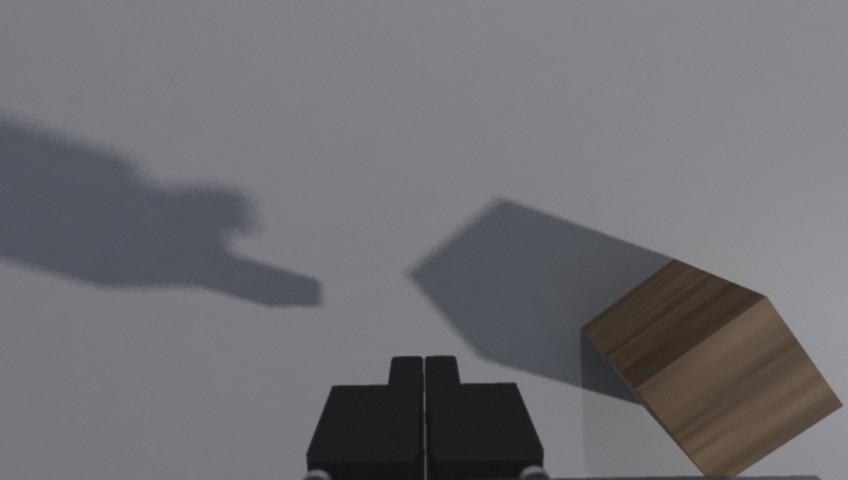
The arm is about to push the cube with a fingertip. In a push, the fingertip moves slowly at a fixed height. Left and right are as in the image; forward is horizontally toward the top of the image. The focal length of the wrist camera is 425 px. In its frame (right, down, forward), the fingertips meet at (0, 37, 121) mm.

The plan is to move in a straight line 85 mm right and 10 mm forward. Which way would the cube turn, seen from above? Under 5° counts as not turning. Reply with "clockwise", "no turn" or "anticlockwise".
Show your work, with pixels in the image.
The push goes from (424, 370) to (726, 336).
In the image, it goes mostly right.
The center of mass is at (693, 361). Projected to the push's height, it's at (710, 374).
The push's line passes above the center of mass.
Pushing right, above the center of mass, turns it clockwise.
Answer: clockwise

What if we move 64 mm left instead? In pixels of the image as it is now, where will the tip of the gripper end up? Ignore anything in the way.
(196, 371)

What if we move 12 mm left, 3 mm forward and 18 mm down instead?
(386, 334)
